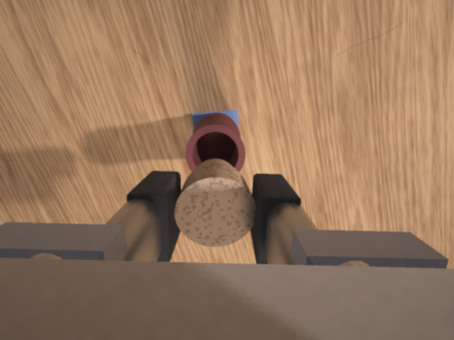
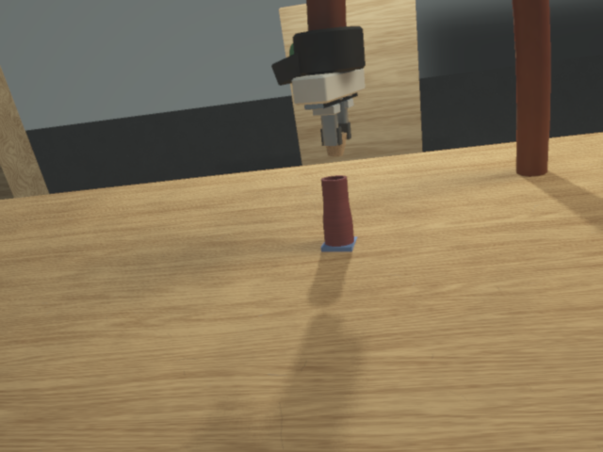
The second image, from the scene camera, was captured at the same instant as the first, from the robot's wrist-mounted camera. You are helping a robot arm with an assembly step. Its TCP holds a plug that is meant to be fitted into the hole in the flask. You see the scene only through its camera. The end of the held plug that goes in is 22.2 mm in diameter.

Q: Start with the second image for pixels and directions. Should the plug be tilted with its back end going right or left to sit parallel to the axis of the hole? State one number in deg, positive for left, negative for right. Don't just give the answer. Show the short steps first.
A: Leading end at [335, 155]
10 mm back along its center line: [335, 146]
If it were straight, that would be at [334, 146]
The difference has a component of 1.0 px right
At about 0.91 px/mm, that's 1.0 / 0.91 = 1.1 mm
Its back end leans asin(1.1 / 10) = 6° that way, so its leading end points left
=> +6
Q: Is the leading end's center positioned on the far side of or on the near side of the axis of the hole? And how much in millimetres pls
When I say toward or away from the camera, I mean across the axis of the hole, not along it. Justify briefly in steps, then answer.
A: The second image: leading end at [335, 155], hole at [333, 178]
The first image: leading end at [215, 179], hole at [215, 155]
Let g be the gap along the axis, d the offset away from the second image's camera, and s the offset to the right in the second image
s ≈ 3.6 mm
In the second image it looks 24.7 mm out along the axis: 0.98 g + 0.19 d = 24.7
In the first image it looks 0.4 mm across the axis (right is positive): 0.92 d + 0.38 s = 0.4
Solving: g = 25.4 mm, d = -1.1 mm
=> near side, 1.1 mm
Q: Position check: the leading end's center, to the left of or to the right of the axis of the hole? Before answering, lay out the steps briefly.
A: Leading end at [335, 155], hole at [333, 178]
Gap along the axis ≈ 25.4 mm
Pushed straight in, it lands at [337, 177]
Its miss has a component of 3.3 px right
Scale that way ≈ 0.9 px/mm
Offset = 3.3 / 0.9 = 3.7 mm
=> right
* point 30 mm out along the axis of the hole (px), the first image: [214, 173]
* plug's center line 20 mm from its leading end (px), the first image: [215, 206]
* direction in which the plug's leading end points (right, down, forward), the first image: [-0.05, -0.37, 0.93]
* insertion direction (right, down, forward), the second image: [0.10, 0.95, 0.28]
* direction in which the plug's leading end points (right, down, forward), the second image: [0.00, 0.96, 0.29]
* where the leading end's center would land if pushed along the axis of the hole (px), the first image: [215, 162]
